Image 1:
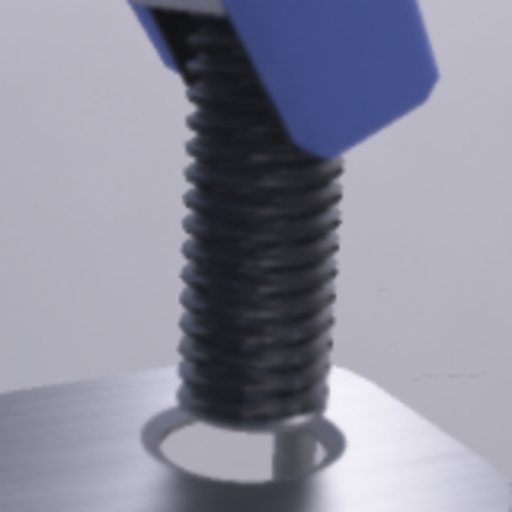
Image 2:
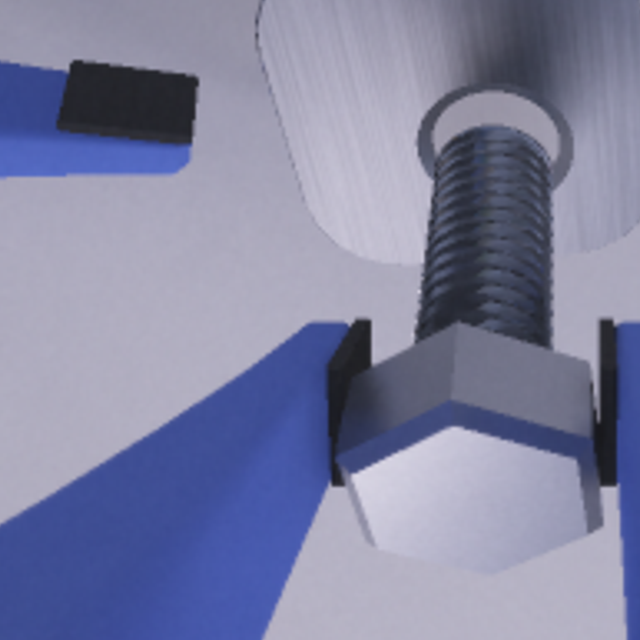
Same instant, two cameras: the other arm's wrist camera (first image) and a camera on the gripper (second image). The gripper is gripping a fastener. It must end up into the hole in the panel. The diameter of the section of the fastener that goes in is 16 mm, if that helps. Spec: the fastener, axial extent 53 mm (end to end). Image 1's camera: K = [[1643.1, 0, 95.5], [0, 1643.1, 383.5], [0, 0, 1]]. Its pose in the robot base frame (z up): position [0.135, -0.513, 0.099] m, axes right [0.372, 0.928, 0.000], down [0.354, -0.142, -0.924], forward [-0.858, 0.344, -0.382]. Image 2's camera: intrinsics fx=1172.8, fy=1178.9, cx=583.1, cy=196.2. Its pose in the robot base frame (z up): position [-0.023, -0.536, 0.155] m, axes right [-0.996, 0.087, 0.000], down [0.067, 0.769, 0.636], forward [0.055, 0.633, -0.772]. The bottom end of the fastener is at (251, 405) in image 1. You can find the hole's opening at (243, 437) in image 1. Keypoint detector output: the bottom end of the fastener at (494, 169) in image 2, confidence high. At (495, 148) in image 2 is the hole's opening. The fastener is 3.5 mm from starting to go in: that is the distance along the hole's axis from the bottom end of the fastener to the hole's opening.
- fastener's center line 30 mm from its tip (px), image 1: (266, 115)
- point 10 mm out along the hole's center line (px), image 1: (246, 347)
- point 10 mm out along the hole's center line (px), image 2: (491, 195)
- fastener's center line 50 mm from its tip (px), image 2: (474, 484)
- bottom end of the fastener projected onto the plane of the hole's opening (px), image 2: (495, 153)
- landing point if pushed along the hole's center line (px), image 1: (250, 436)
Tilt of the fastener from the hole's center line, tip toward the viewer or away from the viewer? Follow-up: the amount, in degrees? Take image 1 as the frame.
toward, 1°
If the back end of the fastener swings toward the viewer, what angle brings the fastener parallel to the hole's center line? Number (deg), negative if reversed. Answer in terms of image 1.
1
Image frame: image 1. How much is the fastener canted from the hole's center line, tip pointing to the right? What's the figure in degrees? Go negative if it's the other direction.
-1
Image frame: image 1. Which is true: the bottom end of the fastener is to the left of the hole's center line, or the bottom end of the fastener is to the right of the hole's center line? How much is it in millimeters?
right, 0.8 mm
